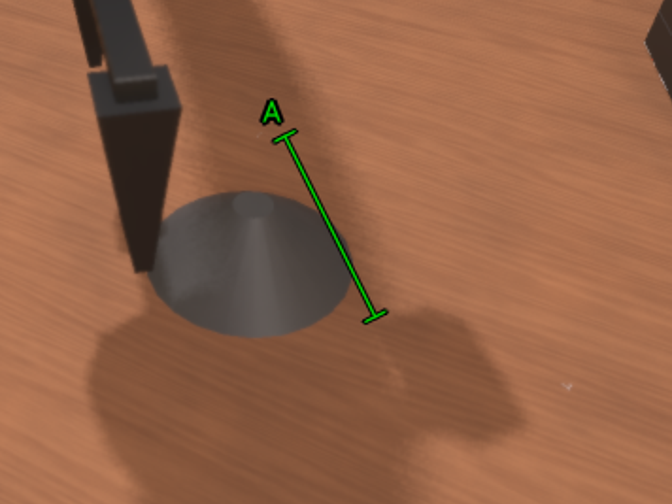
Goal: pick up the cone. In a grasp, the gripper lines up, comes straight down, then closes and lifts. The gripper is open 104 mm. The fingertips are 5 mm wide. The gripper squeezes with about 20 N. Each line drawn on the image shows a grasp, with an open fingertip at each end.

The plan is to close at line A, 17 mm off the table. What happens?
The fingers miss it, and close on air.
